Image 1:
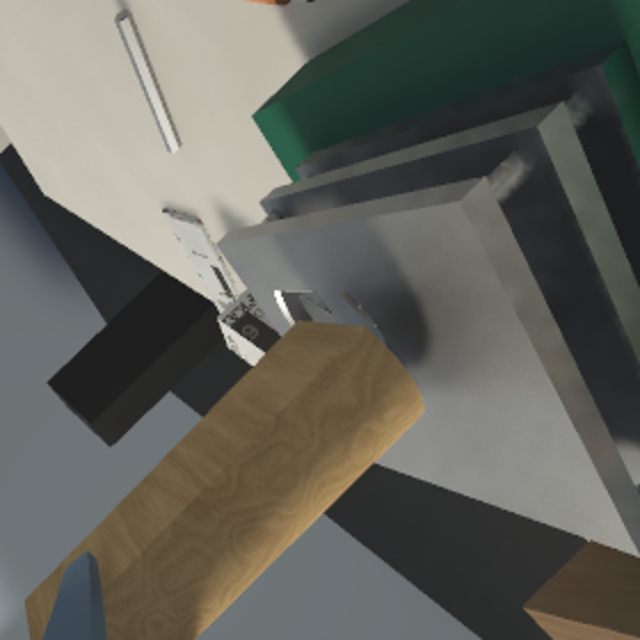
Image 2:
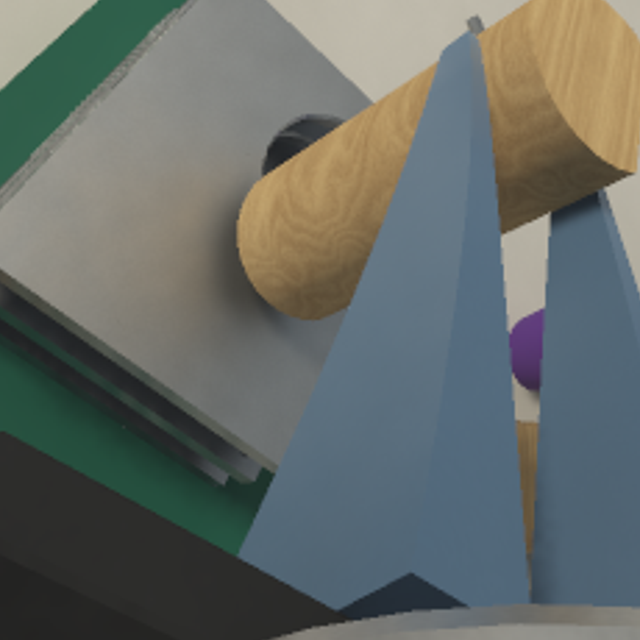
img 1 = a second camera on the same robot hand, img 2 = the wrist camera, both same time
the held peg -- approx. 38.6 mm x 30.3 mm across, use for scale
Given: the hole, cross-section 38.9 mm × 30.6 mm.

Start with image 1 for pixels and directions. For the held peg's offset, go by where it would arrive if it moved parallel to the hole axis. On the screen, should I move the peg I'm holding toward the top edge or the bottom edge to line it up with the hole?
top
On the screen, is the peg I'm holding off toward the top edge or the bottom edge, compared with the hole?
bottom
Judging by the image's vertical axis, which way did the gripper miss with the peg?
Down
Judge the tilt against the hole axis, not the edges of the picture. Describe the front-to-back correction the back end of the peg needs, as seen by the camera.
Leaning toward the camera
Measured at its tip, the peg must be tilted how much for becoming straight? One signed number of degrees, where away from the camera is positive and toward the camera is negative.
+5°
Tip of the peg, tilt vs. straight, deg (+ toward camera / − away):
5°
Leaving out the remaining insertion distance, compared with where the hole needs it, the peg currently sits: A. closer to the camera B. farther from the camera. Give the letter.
A
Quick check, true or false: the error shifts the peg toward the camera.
True
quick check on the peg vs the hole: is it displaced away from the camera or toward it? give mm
toward the camera, 18.3 mm
